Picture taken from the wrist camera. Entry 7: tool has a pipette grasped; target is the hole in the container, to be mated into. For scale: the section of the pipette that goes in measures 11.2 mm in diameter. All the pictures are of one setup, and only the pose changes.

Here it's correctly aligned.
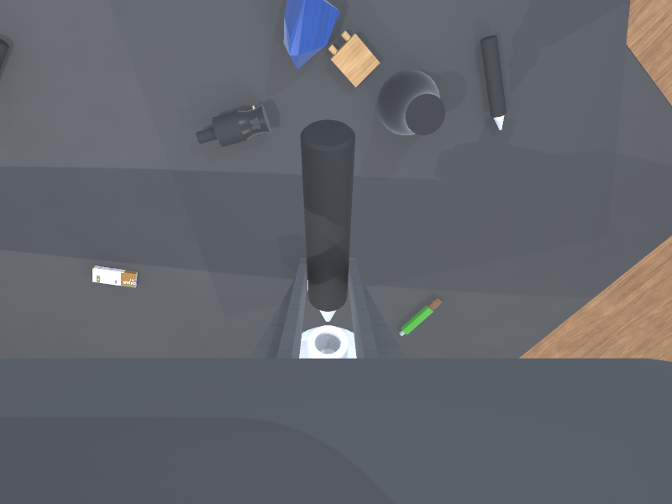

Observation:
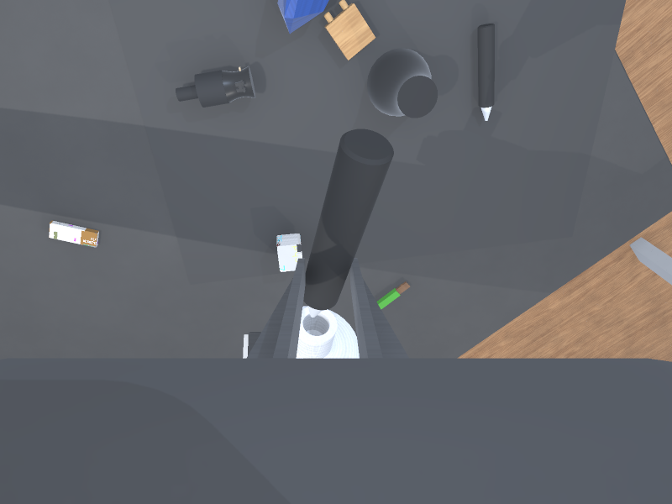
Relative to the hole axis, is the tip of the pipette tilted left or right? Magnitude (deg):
4.0 degrees left
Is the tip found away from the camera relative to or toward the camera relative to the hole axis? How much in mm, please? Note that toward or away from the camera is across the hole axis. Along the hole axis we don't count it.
0.6 mm toward
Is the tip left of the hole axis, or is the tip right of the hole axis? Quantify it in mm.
2.1 mm left
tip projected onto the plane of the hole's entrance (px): [311, 324]
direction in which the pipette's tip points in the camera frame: [-0.19, 0.63, 0.75]

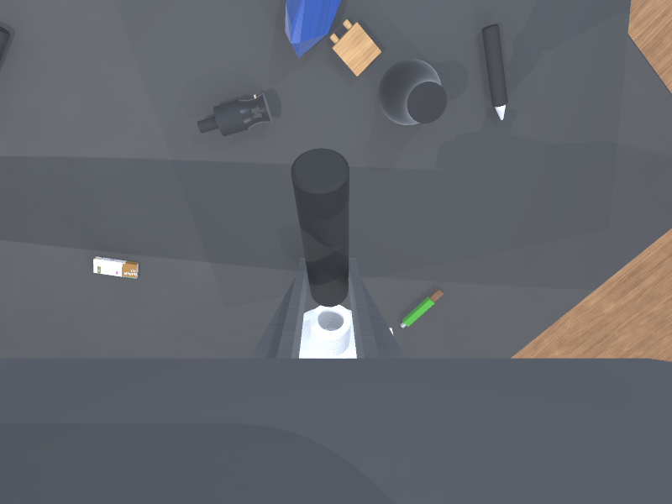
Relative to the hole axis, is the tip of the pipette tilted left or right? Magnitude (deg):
1.9 degrees right
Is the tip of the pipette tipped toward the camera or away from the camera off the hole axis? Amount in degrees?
13.1 degrees away
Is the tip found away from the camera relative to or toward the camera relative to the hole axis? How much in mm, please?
0.2 mm toward
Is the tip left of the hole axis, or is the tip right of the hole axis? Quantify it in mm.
0.1 mm left
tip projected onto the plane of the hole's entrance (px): [330, 320]
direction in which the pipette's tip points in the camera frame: [0.04, 0.51, 0.86]

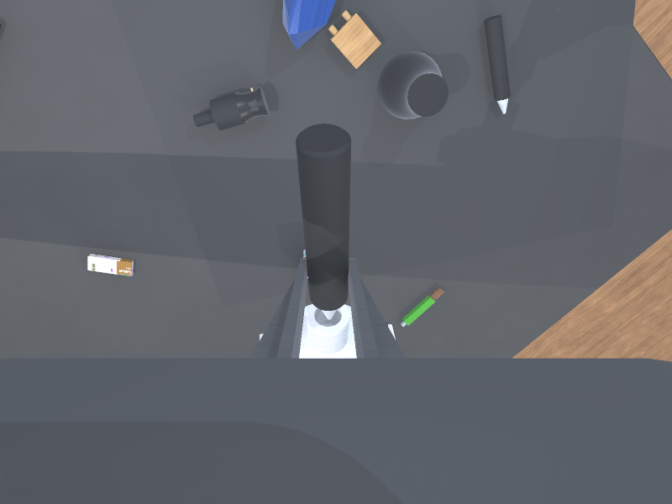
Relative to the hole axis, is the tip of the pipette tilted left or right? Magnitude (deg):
1.2 degrees right
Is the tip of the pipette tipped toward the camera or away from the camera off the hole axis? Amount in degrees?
2.2 degrees away
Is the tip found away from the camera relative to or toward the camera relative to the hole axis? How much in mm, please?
1.9 mm toward
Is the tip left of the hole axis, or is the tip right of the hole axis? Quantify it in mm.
0.6 mm right
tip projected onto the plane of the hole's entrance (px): [329, 318]
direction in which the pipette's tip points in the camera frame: [0.02, 0.66, 0.75]

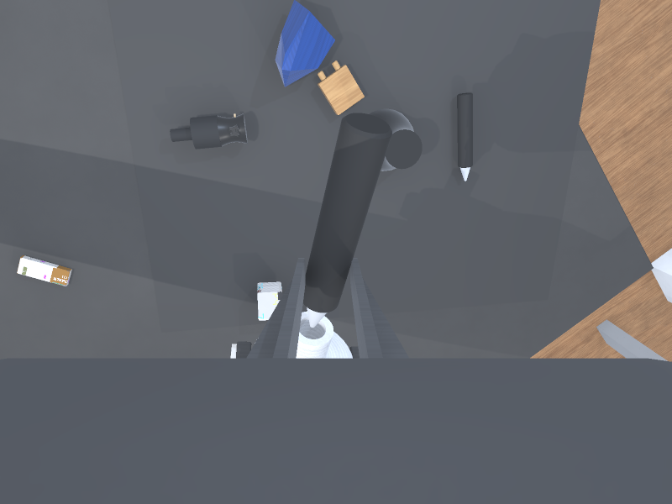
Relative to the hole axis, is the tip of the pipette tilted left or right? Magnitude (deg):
0.2 degrees left
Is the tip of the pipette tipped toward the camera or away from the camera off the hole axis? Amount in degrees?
0.1 degrees away
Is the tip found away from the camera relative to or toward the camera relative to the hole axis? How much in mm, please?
0.1 mm toward
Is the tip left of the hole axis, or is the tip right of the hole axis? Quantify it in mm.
0.1 mm left
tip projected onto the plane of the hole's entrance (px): [311, 328]
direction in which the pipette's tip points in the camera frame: [-0.20, 0.76, 0.62]

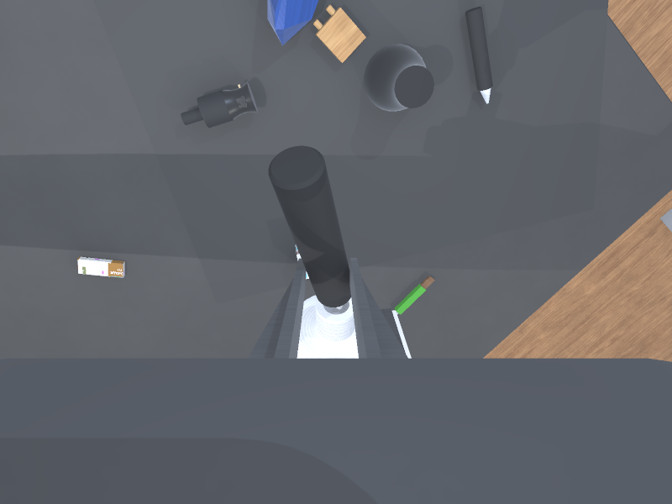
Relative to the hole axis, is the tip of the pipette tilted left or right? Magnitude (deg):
8.2 degrees right
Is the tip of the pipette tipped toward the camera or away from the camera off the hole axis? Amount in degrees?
11.3 degrees away
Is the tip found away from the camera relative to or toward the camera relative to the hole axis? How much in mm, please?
4.0 mm toward
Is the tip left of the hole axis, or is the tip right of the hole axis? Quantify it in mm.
1.5 mm right
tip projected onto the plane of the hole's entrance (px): [339, 311]
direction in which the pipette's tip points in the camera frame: [0.15, 0.53, 0.84]

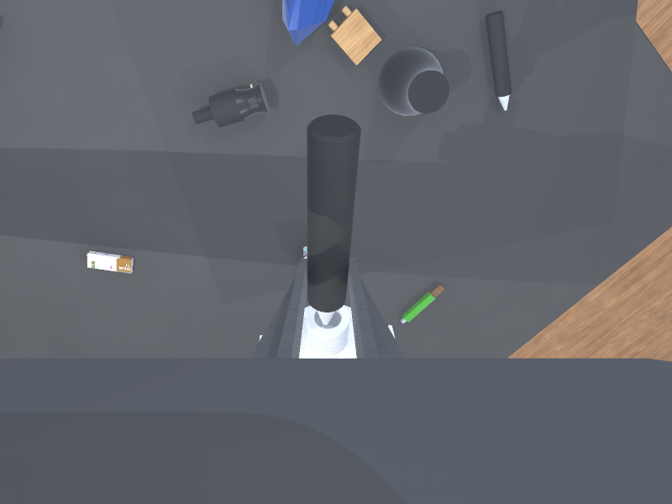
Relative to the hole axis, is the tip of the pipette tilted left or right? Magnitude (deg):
1.8 degrees left
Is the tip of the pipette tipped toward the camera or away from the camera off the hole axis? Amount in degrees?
4.1 degrees toward
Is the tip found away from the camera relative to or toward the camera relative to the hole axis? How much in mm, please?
3.8 mm toward
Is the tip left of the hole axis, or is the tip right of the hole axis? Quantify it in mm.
1.0 mm left
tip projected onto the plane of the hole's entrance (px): [325, 324]
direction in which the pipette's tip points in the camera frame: [-0.03, 0.73, 0.68]

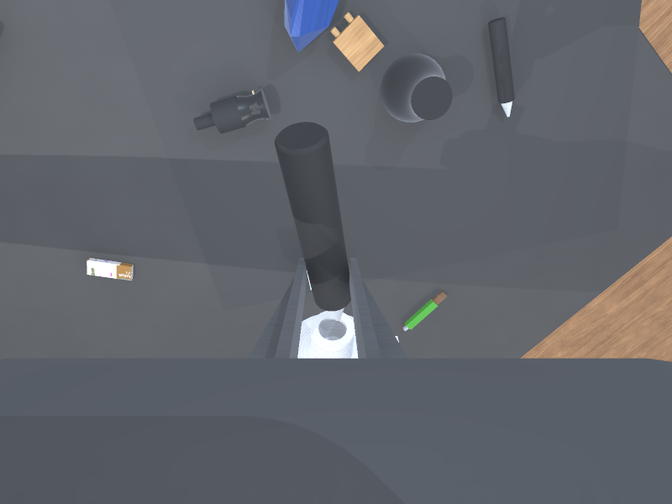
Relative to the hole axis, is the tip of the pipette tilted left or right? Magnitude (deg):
7.4 degrees right
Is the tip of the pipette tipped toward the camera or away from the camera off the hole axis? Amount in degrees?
0.7 degrees away
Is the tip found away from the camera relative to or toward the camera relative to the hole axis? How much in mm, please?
4.1 mm away
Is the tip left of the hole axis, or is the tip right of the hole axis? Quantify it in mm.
2.1 mm right
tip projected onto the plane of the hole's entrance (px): [337, 320]
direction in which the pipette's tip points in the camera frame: [0.13, 0.68, 0.72]
